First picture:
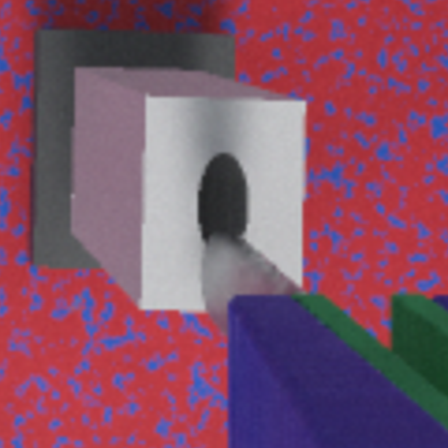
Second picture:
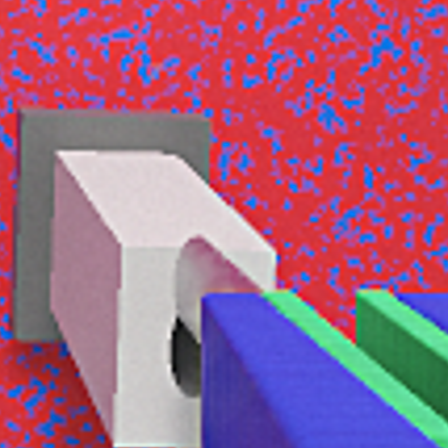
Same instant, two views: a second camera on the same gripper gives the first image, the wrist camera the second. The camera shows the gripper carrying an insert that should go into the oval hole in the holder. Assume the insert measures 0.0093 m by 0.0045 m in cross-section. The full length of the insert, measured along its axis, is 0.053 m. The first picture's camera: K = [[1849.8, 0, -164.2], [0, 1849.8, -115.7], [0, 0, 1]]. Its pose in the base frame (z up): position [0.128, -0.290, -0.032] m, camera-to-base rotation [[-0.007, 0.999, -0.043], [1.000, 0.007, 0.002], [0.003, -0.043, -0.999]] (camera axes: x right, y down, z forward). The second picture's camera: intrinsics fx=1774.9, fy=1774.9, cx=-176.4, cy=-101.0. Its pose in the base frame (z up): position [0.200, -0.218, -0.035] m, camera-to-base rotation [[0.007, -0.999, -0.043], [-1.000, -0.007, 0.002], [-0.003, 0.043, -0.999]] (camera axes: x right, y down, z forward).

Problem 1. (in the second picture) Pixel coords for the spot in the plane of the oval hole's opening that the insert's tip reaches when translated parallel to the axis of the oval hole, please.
[195, 282]
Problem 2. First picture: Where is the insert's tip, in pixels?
[224, 276]
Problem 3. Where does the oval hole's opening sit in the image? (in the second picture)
[194, 349]
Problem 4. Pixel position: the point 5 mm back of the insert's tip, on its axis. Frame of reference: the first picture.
[236, 288]
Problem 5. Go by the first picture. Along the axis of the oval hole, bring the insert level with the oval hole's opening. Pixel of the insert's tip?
[223, 276]
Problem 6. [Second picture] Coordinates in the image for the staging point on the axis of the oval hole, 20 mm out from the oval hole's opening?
[243, 419]
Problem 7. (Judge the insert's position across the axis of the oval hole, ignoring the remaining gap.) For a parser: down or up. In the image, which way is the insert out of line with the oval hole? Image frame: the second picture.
up
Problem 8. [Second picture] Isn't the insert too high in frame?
Yes
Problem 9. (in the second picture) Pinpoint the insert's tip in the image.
[196, 283]
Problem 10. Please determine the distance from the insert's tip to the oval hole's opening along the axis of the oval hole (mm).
0
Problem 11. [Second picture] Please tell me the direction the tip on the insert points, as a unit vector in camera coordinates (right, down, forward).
[0.00, 0.00, 1.00]
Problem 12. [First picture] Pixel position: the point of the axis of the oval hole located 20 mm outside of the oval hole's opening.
[275, 237]
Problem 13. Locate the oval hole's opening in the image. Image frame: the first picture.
[223, 205]
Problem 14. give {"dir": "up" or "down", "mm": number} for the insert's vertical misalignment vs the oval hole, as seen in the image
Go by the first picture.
{"dir": "down", "mm": 6}
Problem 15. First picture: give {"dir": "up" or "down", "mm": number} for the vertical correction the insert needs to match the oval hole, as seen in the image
{"dir": "up", "mm": 6}
